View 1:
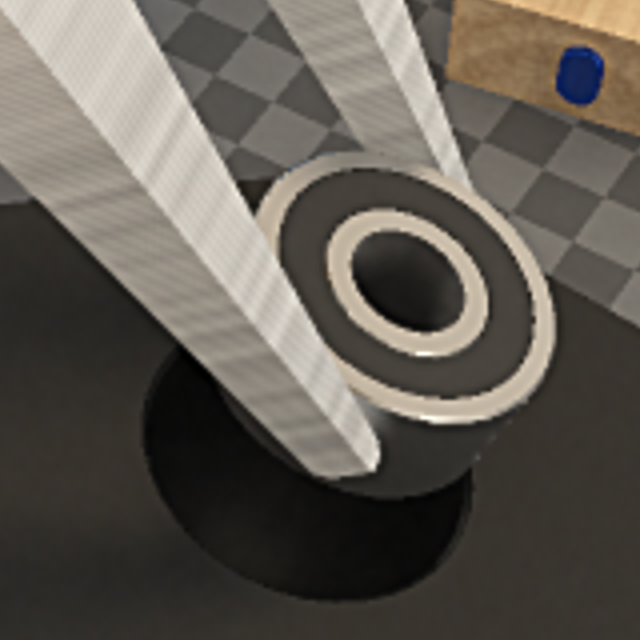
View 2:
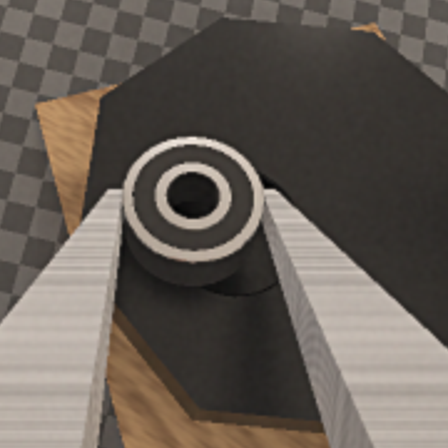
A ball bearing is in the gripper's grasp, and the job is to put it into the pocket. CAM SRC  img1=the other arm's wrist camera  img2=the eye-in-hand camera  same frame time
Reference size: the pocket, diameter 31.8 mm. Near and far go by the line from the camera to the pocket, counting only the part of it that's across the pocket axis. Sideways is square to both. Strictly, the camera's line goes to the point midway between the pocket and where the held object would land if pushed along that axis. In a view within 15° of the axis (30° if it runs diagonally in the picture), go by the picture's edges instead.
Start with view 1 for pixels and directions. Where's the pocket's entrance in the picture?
(309,453)

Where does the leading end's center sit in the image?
(350,361)

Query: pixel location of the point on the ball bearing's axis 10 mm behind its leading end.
(393,301)

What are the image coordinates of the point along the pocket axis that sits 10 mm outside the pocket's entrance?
(342,393)

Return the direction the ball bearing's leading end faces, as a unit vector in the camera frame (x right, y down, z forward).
[-0.37, 0.50, 0.78]

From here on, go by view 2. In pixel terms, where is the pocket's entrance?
(232,227)

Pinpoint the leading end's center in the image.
(190,223)

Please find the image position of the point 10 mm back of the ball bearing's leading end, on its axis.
(192,202)

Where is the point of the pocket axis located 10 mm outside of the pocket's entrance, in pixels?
(238,211)

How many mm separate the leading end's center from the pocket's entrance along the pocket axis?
2.7 mm

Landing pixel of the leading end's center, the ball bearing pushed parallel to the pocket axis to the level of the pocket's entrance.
(189,227)

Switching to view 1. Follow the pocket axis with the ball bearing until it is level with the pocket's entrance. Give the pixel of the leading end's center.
(341,377)

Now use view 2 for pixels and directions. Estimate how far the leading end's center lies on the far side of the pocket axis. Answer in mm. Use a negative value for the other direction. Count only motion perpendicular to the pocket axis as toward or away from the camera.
-3.0

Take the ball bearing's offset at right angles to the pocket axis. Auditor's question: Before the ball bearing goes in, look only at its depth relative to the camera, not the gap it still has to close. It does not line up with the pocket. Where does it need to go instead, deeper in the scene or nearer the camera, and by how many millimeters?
Deeper in the scene, 3.0 mm

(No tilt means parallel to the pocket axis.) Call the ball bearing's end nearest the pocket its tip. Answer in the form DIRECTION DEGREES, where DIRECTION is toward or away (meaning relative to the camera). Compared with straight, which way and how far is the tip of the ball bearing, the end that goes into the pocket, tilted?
toward 4

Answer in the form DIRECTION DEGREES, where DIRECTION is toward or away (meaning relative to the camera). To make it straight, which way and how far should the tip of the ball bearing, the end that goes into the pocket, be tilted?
away 4
